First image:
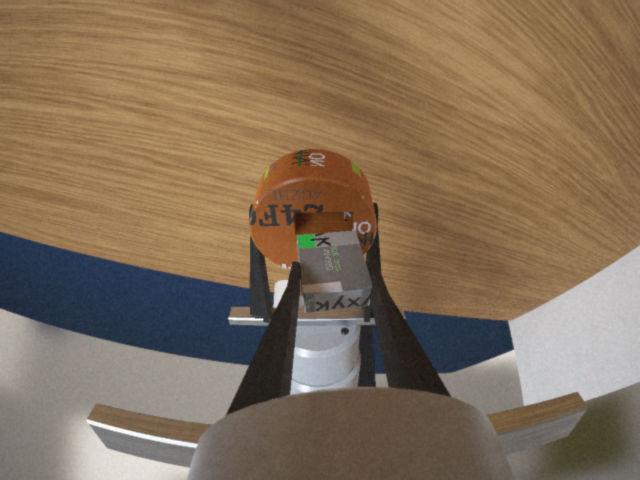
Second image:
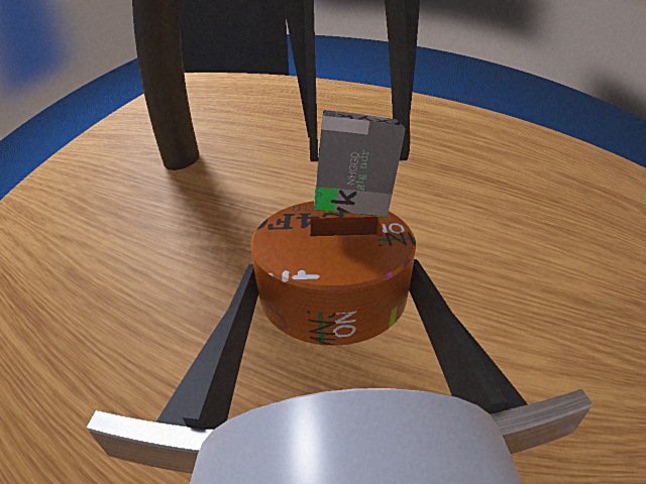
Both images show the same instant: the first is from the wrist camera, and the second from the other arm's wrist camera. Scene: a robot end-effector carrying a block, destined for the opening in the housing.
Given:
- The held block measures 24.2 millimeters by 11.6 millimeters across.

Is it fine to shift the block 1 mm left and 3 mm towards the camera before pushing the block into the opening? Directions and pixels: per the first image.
No. Tilt the block's rear end 7.3° left, pivoting on its leading end. Then make that move, and slide it straight in.
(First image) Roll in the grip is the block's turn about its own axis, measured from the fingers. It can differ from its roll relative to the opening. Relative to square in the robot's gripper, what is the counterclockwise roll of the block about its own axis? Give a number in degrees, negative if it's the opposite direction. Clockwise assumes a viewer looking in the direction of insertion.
-0.9
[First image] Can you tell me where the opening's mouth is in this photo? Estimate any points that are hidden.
x=323, y=223
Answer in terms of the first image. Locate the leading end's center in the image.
x=326, y=242
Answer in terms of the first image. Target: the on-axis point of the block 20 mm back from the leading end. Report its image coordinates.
x=333, y=278
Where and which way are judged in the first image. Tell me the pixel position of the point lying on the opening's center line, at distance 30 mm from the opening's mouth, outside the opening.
x=324, y=276
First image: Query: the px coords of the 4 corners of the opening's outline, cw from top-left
x=293, y=212, x=353, y=211, x=351, y=234, x=295, y=234
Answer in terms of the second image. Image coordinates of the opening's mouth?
x=345, y=226
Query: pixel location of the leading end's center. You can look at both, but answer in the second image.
x=349, y=206
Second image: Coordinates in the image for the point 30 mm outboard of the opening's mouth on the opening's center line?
x=346, y=144
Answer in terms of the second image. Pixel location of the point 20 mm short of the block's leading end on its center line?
x=358, y=150
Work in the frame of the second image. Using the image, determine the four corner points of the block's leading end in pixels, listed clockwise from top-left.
x=315, y=196, x=380, y=203, x=385, y=217, x=315, y=210
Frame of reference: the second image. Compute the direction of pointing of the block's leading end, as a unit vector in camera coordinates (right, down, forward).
[-0.10, 0.84, 0.53]
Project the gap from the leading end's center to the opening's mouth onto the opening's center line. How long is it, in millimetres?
9 mm
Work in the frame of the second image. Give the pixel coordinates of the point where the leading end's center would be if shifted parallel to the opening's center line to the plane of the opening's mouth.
x=349, y=229
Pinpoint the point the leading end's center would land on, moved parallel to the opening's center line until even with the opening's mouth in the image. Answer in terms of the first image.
x=325, y=228
